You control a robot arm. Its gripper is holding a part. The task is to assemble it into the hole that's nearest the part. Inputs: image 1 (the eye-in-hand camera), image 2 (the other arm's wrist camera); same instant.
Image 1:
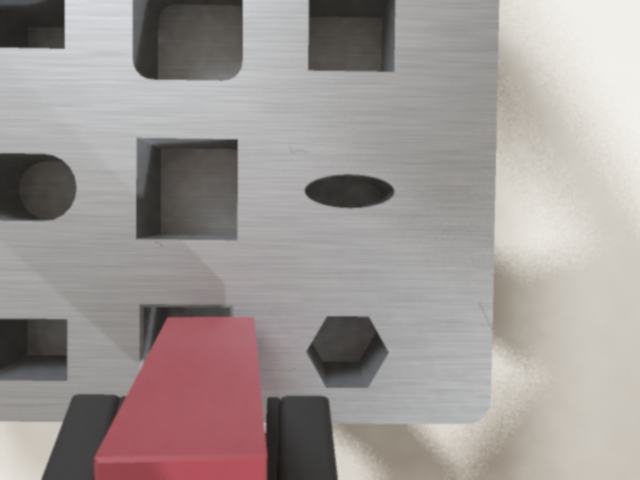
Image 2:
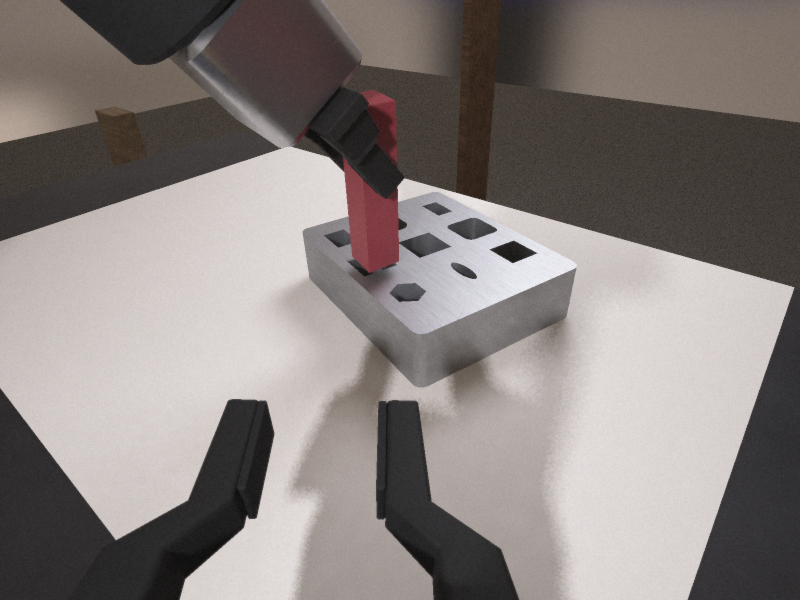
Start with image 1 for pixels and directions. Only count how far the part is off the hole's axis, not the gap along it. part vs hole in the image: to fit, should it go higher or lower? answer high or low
high
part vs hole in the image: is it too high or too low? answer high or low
low
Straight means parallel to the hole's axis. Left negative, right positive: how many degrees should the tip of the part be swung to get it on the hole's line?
5°
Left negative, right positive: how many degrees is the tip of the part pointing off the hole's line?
-5°
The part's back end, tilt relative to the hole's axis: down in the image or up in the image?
Down
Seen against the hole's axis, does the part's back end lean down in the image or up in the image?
Down
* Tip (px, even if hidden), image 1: [211, 358]
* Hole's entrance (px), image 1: [186, 350]
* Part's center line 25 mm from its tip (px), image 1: [206, 386]
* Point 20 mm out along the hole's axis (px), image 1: [172, 367]
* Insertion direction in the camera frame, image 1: [-0.02, -0.04, 1.00]
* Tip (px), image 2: [375, 259]
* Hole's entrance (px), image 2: [371, 262]
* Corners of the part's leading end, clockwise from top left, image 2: [353, 257], [380, 246], [397, 261], [369, 272]
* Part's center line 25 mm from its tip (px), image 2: [373, 223]
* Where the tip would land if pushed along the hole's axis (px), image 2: [376, 267]
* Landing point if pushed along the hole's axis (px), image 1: [214, 354]
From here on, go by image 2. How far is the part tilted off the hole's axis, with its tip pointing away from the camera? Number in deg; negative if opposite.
5
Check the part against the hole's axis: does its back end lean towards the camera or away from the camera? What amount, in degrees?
5° towards
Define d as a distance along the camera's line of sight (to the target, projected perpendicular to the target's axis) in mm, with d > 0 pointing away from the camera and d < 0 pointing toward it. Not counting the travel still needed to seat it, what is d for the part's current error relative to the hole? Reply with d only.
-6.4
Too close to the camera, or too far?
Too close.
